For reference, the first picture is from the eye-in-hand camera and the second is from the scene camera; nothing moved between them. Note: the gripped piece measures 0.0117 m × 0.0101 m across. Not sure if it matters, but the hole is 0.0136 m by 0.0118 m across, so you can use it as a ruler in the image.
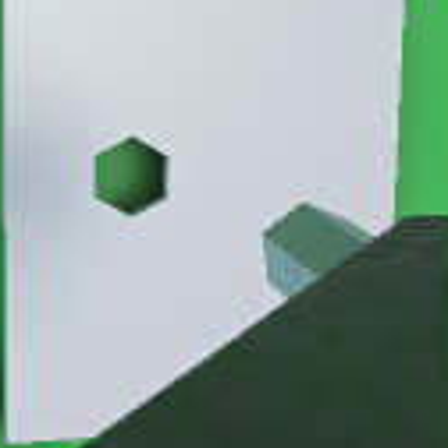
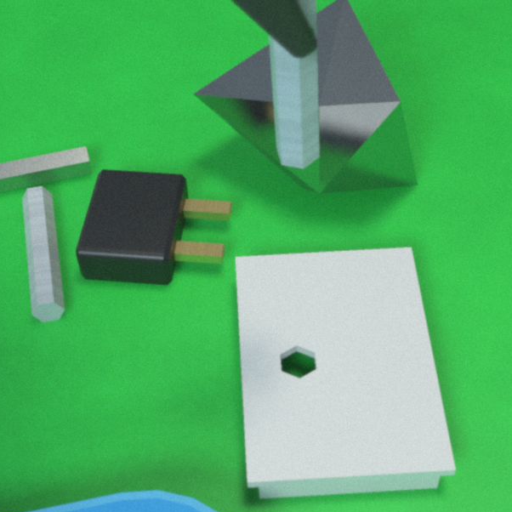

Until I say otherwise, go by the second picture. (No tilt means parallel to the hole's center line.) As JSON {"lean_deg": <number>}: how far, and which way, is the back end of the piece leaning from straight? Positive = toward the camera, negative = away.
{"lean_deg": 2}

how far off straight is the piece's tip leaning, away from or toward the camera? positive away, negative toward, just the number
+2°

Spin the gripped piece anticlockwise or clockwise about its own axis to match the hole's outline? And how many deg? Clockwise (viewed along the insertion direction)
Clockwise, 9°

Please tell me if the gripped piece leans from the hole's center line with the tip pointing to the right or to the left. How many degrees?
Right, 2°

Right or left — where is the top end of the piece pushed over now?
It is pushed over to the left.

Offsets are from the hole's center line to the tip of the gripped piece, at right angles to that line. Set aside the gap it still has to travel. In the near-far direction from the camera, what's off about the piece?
It's too far from the camera.
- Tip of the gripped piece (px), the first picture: (308, 250)
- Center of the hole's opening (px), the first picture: (132, 176)
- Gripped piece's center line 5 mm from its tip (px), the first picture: (321, 260)
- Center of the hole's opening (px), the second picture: (298, 361)
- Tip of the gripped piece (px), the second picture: (297, 153)
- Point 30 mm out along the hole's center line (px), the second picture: (299, 306)
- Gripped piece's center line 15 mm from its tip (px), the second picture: (295, 109)
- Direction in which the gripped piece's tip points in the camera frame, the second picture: [0.06, 0.57, 0.82]
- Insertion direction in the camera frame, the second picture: [0.02, 0.60, 0.80]
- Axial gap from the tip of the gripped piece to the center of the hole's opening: 89 mm
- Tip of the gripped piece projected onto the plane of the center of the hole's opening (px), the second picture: (295, 350)
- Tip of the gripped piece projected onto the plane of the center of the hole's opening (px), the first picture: (128, 149)
